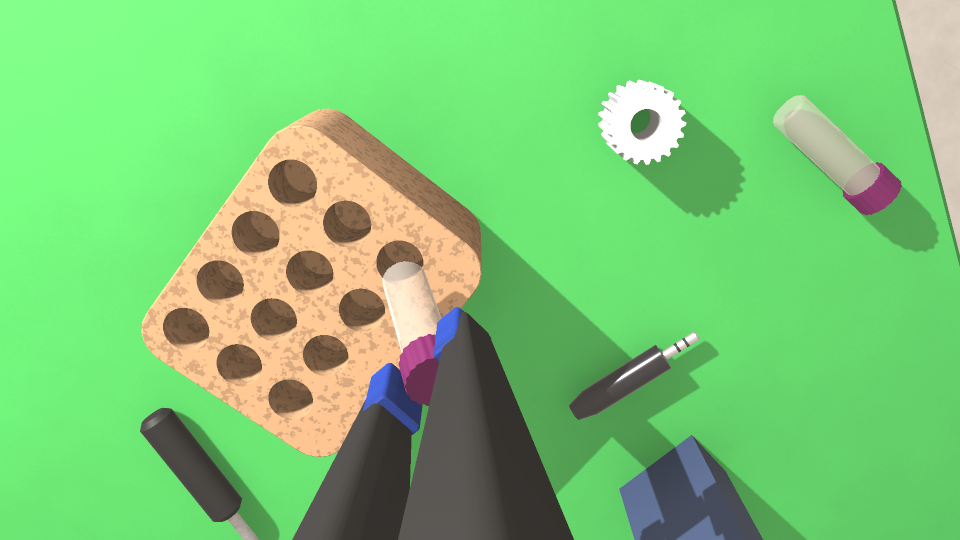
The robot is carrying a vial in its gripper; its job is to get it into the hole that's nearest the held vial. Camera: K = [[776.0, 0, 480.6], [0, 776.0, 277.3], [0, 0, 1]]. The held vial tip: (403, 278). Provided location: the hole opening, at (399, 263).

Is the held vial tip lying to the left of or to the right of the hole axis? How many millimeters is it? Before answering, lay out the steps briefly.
Tip at (403, 278), hole at (399, 263)
Gap along the axis ≈ 7.5 mm
Pushed straight in, it lands at (405, 270)
Its miss has a component of 7.6 px right
Scale that way ≈ 3.46 px/mm
Offset = 7.6 / 3.46 = 2.2 mm
Final answer: Right, 2.2 mm

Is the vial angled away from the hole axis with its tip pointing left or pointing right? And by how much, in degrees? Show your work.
Tip at (403, 278)
30 mm back along its center line: (424, 343)
If it were straight, that would be at (392, 317)
The difference has a component of 38.7 px right
At about 4.04 px/mm, that's 38.7 / 4.04 = 9.6 mm
Its back end leans asin(9.6 / 30) = 19° that way, so its tip points left
Final answer: Left, 19 degrees

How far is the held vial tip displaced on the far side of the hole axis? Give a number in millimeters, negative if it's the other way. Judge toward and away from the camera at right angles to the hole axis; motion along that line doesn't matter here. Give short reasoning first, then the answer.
Tip at (403, 278), hole at (399, 263)
Gap along the axis ≈ 7.5 mm
Pushed straight in, it lands at (405, 270)
Its miss has a component of 5.0 px to the far side
Scale that way ≈ 3.26 px/mm
Offset = 5.0 / 3.26 = 1.5 mm
Final answer: 1.5

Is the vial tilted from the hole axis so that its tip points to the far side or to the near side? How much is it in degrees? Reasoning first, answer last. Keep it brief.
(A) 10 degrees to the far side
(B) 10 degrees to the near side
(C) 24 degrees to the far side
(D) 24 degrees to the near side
Tip at (403, 278)
30 mm back along its center line: (424, 343)
If it were straight, that would be at (392, 317)
The difference has a component of 19.8 px to the far side
At about 3.73 px/mm, that's 19.8 / 3.73 = 5.3 mm
Its back end leans asin(5.3 / 30) = 10° that way, so its tip points to the near side
Final answer: B
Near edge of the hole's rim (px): (406, 241)
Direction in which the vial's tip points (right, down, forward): [-0.26, -0.55, 0.80]
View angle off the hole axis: 18 degrees
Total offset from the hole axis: 2.7 mm
